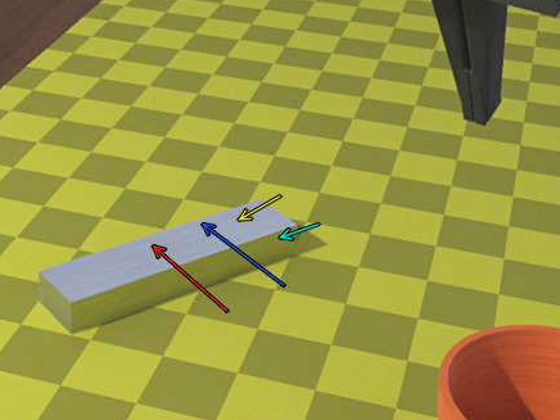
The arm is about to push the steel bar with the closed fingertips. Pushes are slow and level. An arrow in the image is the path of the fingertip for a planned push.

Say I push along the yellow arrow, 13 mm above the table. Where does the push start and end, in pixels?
From [280, 196] to [239, 219]

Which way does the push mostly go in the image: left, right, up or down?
left

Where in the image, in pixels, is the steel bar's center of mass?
[172, 262]

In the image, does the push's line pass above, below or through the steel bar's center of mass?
Through it

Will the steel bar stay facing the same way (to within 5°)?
Yes
